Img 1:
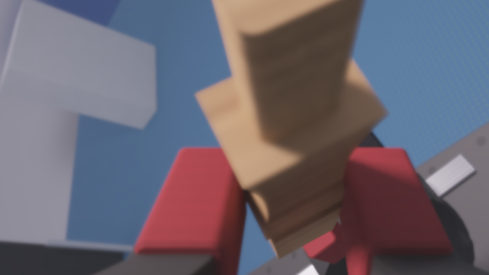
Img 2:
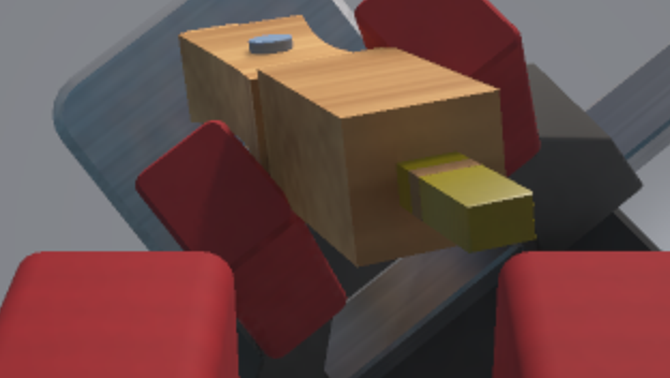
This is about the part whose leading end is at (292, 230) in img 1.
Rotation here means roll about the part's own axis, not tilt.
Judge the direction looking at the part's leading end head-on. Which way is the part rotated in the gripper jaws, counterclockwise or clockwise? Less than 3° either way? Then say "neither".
Clockwise
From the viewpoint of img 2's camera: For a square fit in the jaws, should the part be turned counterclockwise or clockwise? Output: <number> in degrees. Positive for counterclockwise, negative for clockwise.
28
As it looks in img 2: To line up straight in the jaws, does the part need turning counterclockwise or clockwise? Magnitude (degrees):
28° counterclockwise
